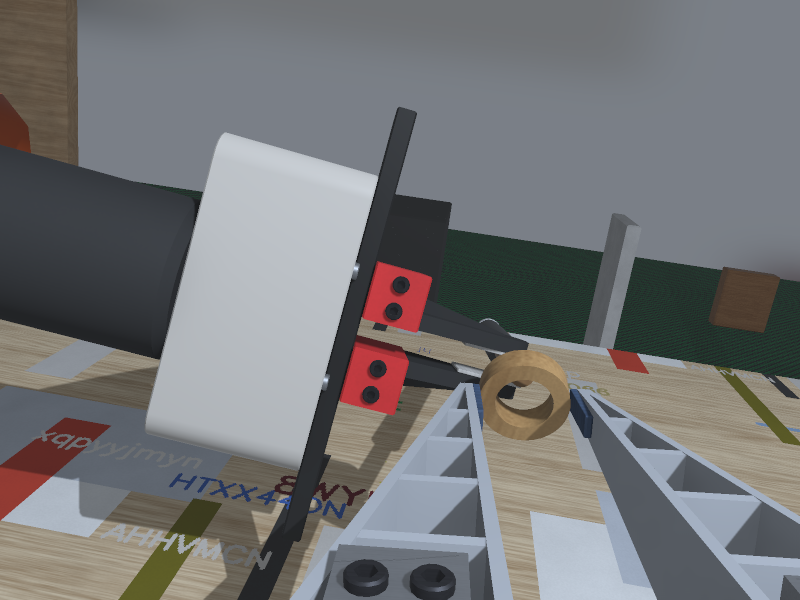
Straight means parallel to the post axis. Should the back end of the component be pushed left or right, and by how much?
Right, 4°
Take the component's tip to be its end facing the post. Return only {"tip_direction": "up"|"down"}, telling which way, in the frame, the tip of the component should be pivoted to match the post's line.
{"tip_direction": "down"}
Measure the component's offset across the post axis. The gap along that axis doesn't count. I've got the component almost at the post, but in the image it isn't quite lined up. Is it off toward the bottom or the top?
bottom
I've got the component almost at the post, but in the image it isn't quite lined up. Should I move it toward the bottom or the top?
top
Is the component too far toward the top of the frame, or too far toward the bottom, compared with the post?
Too far toward the bottom
